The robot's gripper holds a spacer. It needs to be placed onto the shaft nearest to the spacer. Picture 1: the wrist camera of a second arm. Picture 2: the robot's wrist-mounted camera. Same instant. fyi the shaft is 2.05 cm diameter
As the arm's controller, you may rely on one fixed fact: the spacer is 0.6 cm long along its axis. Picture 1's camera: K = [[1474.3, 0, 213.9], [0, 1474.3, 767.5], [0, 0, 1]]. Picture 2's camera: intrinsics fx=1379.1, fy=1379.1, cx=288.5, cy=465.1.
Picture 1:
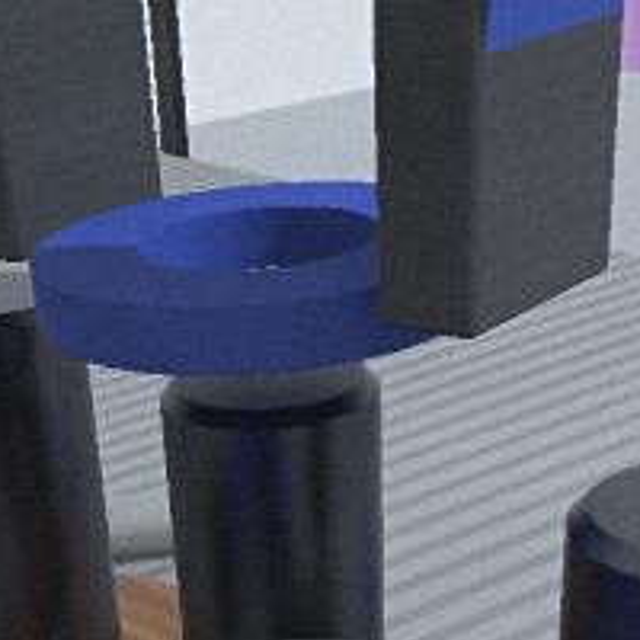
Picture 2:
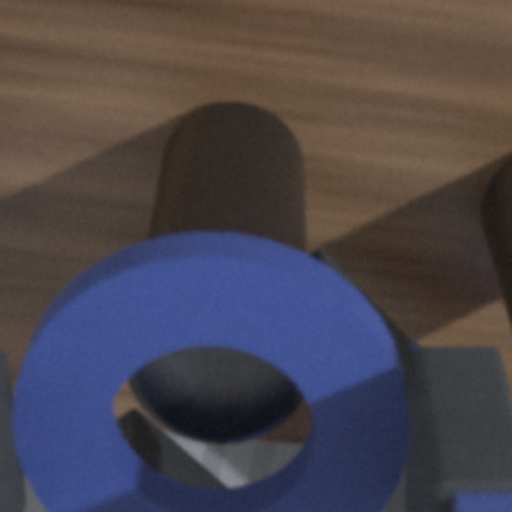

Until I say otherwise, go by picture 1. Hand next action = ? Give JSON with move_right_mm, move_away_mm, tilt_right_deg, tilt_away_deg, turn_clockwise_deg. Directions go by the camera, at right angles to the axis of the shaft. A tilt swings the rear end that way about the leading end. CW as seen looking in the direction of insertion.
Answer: {"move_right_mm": 0.1, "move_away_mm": -0.1, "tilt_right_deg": 1, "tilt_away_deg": 0, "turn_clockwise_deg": 0}
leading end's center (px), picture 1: (263, 300)
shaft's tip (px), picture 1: (268, 375)
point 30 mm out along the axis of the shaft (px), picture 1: (248, 10)
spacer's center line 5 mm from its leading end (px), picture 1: (259, 243)
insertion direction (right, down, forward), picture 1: [0.08, 0.83, 0.55]
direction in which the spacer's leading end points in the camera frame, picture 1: [0.09, 0.83, 0.55]
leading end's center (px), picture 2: (214, 406)
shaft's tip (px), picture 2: (218, 373)
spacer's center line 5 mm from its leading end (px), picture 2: (212, 432)
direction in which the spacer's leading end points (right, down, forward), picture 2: [0.00, -0.57, 0.82]
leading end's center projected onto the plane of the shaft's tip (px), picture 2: (216, 373)
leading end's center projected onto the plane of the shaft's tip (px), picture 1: (267, 374)
